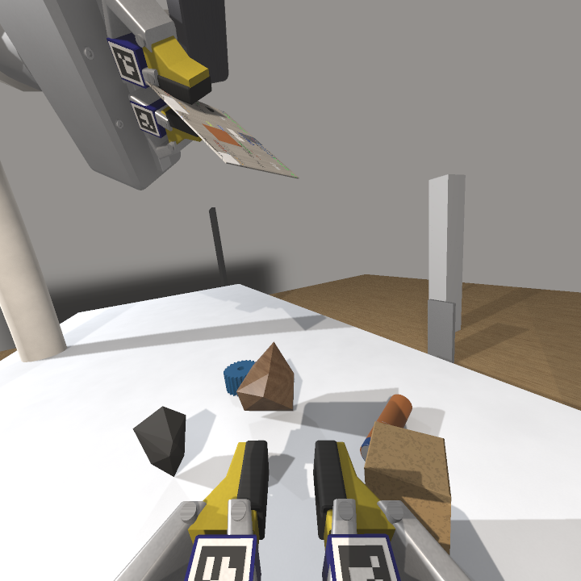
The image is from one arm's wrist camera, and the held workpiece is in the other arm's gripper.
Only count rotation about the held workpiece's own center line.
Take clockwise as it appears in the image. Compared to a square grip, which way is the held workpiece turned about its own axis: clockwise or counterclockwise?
Clockwise
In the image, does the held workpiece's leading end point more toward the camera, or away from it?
Toward
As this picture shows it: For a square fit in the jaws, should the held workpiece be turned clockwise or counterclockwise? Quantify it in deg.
Counterclockwise, 26°
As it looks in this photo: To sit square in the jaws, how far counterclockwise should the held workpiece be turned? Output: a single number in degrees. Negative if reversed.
26
